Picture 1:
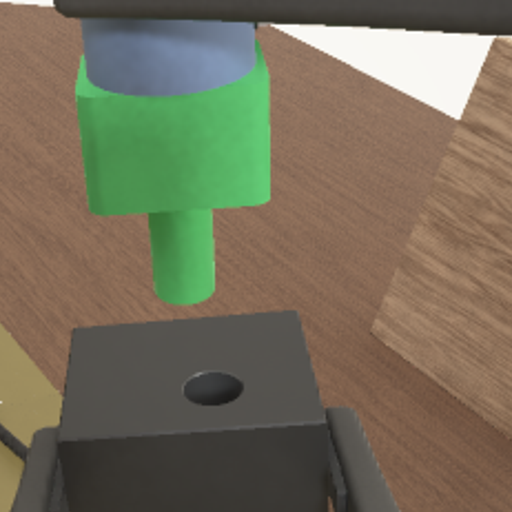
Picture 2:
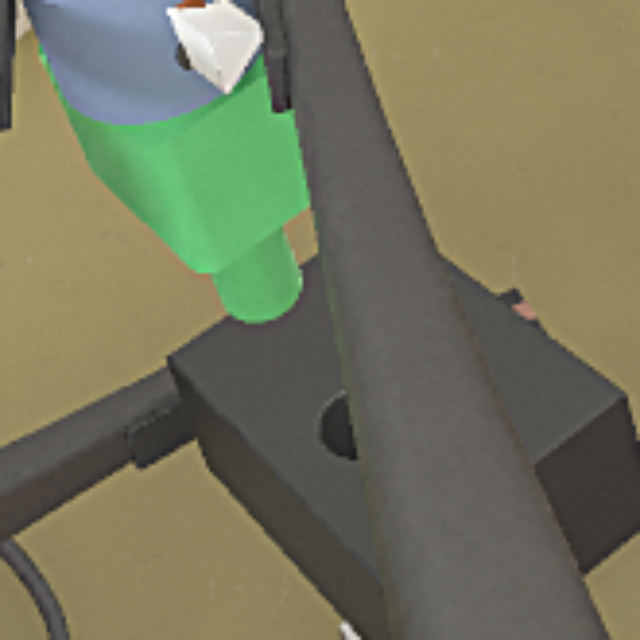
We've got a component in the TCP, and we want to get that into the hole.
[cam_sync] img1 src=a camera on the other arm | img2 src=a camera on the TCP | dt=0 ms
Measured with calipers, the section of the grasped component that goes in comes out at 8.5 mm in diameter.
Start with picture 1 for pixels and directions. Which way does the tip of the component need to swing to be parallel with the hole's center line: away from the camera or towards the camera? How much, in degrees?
towards, 3 deg
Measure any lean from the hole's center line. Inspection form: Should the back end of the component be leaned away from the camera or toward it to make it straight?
The back end should be leaned 3° away from the camera.
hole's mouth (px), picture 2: x=361, y=422
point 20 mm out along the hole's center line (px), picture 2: x=313, y=278
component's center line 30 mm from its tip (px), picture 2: x=169, y=64
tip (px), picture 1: x=184, y=289
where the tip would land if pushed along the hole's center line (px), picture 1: x=196, y=406
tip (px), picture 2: x=262, y=289
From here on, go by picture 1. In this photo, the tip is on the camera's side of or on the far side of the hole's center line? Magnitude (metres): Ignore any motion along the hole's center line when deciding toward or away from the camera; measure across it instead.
camera's side, 0.005 m
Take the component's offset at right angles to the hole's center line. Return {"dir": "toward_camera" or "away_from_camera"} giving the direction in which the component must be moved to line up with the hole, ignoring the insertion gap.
{"dir": "away_from_camera"}
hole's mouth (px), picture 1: x=212, y=387
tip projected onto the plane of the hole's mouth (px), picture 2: x=311, y=431
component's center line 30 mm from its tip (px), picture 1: x=171, y=84
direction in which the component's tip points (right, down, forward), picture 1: [0.10, 0.86, 0.50]
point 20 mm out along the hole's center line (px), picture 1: x=202, y=271
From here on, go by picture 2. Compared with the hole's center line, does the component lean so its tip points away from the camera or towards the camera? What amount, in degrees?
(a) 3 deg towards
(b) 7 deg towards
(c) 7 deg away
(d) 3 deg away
d
